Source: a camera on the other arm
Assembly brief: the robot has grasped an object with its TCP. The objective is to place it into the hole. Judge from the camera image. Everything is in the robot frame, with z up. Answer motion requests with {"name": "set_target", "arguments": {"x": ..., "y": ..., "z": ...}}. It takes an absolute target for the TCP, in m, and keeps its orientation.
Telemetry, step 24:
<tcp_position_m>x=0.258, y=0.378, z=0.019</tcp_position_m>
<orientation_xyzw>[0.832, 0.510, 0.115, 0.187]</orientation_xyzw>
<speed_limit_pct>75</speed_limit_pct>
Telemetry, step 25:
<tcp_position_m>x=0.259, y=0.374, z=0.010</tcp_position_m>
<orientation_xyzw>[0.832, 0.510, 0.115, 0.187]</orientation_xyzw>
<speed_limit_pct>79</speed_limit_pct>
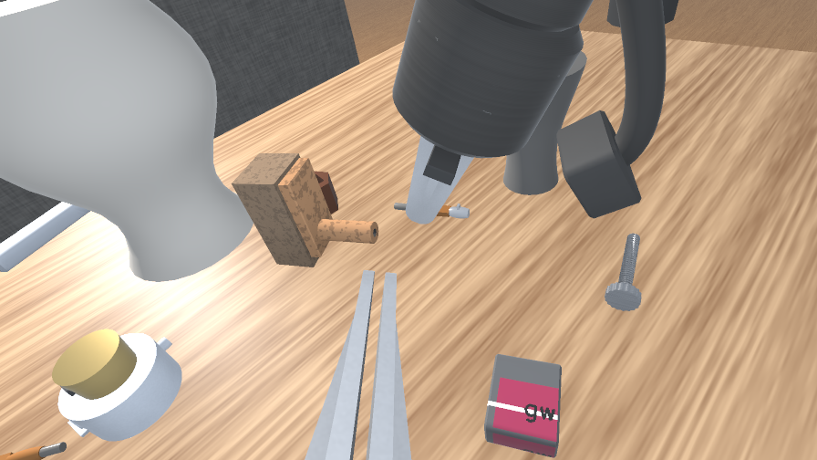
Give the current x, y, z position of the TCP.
x=0.259, y=0.374, z=0.010
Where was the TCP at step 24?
x=0.258, y=0.378, z=0.019
